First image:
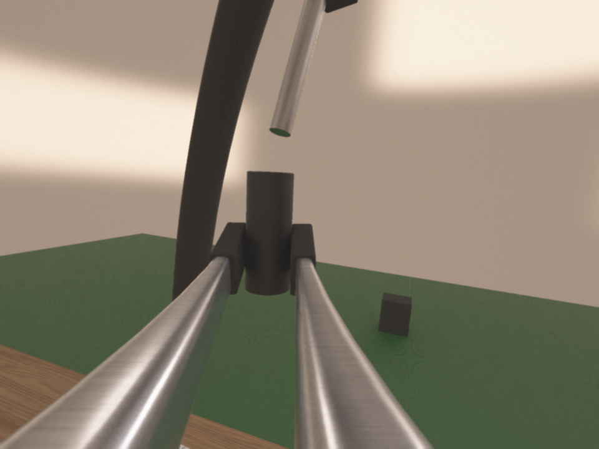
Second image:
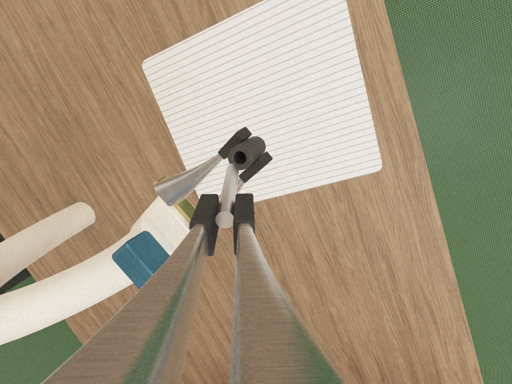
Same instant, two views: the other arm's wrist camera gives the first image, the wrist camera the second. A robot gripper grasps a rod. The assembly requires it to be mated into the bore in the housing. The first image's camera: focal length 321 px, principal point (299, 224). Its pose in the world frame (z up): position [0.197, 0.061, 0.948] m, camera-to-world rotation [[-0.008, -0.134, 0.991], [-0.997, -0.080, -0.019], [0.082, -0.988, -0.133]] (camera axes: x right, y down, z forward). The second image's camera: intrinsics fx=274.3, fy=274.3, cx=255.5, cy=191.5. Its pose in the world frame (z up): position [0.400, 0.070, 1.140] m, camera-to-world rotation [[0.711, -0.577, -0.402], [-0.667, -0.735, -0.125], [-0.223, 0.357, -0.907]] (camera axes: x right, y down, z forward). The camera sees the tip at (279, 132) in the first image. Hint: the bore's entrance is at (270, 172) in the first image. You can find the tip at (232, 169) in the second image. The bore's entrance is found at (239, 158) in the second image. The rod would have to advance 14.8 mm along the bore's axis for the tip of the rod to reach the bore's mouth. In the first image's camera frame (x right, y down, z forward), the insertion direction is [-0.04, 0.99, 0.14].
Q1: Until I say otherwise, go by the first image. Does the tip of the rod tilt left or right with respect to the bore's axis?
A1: Left
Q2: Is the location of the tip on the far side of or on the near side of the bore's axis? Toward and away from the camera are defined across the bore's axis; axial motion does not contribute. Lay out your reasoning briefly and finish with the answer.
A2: The first image: tip at (279, 132), bore at (270, 172)
The second image: tip at (232, 169), bore at (239, 158)
Let g be the gap along the axis, d the offset away from the first image's camera, and s the offset to the right in the first image
s ≈ 3.1 mm
In the first image it looks 14.8 mm out along the axis: 1.0 g - 0.02 d = 14.8
In the second image it looks 8.0 mm out along the axis: 0.38 g - 0.91 d - 0.17 s = 8.0
Solving: g = 14.7 mm, d = -3.2 mm
So: Near side
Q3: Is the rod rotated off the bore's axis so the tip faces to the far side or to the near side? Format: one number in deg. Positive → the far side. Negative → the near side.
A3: -10
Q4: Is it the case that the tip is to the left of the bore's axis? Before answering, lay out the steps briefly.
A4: Tip at (279, 132), bore at (270, 172)
Gap along the axis ≈ 14.8 mm
Pushed straight in, it lands at (278, 172)
Its miss has a component of 8.0 px right
Scale that way ≈ 2.59 px/mm
Offset = 8.0 / 2.59 = 3.1 mm
So: No
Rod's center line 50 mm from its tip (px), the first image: (313, 9)
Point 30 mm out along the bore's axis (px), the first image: (273, 91)
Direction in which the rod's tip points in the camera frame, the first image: [-0.25, 0.97, -0.06]
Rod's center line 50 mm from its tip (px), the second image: (228, 197)
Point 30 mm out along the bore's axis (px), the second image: (224, 168)
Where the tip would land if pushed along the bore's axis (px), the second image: (239, 164)
